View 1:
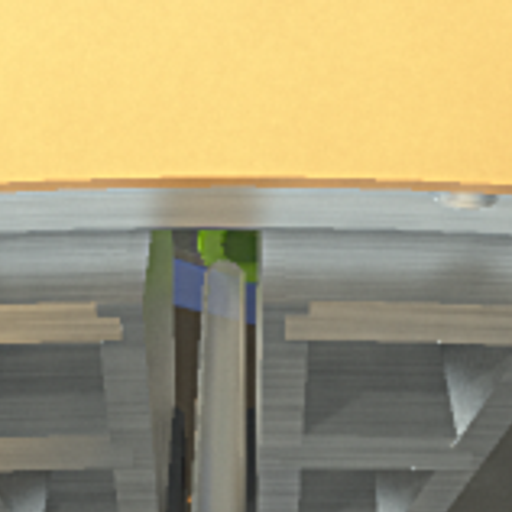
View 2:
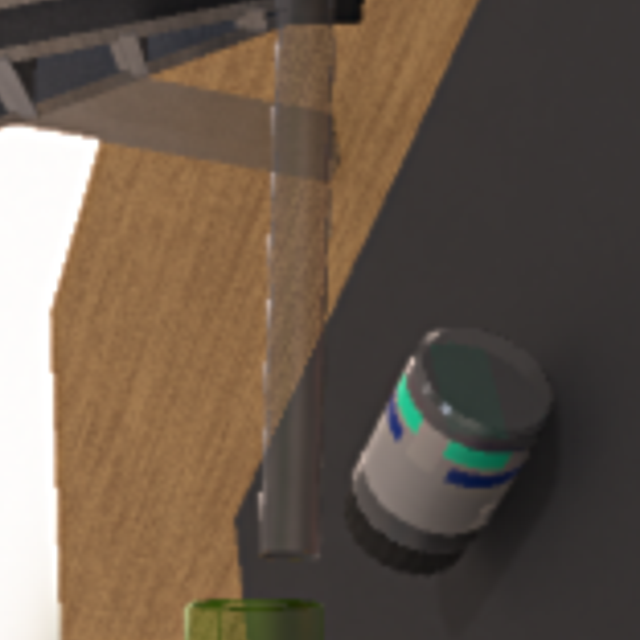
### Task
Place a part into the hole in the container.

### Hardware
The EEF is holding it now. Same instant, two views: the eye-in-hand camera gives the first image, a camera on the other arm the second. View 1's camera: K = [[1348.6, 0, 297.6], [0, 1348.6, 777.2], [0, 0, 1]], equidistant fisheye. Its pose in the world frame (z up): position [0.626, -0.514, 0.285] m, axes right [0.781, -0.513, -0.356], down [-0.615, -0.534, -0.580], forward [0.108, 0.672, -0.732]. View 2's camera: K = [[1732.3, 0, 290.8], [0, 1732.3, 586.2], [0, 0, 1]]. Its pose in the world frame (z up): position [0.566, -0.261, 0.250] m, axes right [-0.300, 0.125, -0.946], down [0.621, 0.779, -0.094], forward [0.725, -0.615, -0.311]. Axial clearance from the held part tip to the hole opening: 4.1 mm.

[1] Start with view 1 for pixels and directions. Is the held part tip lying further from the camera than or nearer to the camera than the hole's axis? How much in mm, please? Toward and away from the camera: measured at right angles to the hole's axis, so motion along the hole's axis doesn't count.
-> Further, 3.6 mm
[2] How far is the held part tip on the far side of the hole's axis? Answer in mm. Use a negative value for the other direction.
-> +3.6
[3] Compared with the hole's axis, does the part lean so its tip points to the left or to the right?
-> Left
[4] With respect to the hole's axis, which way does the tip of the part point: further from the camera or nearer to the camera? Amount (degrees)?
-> Nearer, 1°
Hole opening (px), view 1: [244, 243]
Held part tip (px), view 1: [224, 278]
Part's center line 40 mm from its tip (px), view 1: [219, 452]
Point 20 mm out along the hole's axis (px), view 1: [237, 313]
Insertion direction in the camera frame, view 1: [0.01, -0.75, 0.67]
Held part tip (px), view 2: [290, 556]
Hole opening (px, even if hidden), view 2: [255, 604]
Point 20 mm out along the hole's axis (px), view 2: [255, 389]
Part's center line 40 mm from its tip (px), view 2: [302, 133]
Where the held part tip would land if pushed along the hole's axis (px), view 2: [290, 601]
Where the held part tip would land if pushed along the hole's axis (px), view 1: [226, 265]
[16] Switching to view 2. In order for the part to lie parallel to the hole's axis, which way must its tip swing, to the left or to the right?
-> Right
